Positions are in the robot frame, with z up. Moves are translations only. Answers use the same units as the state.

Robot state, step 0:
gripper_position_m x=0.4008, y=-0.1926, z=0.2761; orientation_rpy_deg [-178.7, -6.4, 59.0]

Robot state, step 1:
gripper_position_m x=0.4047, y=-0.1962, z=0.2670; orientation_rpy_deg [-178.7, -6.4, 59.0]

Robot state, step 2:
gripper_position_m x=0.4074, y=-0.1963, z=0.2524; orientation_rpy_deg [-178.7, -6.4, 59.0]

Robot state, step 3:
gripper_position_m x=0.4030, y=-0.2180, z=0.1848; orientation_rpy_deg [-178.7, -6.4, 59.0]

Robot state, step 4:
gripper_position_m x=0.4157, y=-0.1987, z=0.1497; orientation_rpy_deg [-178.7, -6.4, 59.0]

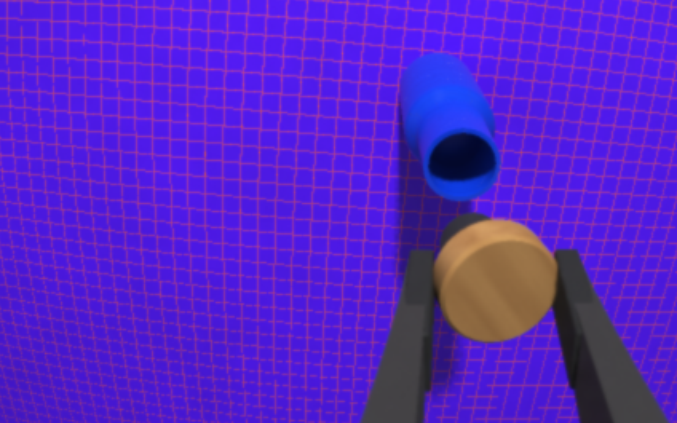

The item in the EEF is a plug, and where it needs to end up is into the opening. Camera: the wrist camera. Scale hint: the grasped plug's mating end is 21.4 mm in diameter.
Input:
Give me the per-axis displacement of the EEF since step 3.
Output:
x=0.0127, y=0.0193, z=-0.0351

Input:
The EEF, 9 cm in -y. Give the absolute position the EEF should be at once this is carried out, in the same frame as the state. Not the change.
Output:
x=0.4157, y=-0.2887, z=0.1497
